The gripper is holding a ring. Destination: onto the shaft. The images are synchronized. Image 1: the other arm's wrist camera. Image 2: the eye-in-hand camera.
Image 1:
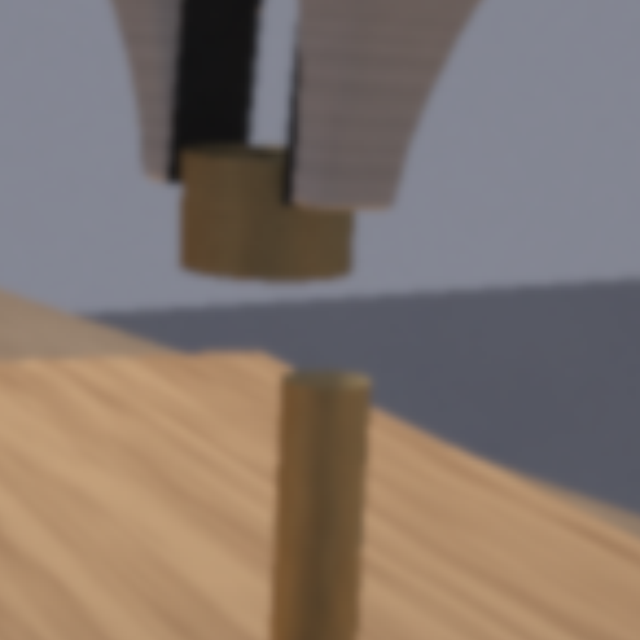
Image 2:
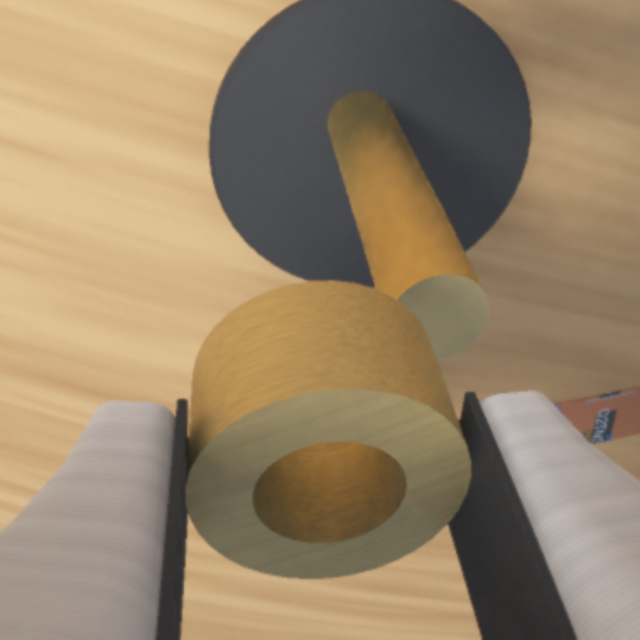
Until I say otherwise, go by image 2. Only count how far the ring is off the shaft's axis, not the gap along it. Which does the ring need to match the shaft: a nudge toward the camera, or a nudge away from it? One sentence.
It needs a nudge away from the camera.
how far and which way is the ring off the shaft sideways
14.2 mm left
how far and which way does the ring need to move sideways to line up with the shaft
14.2 mm right
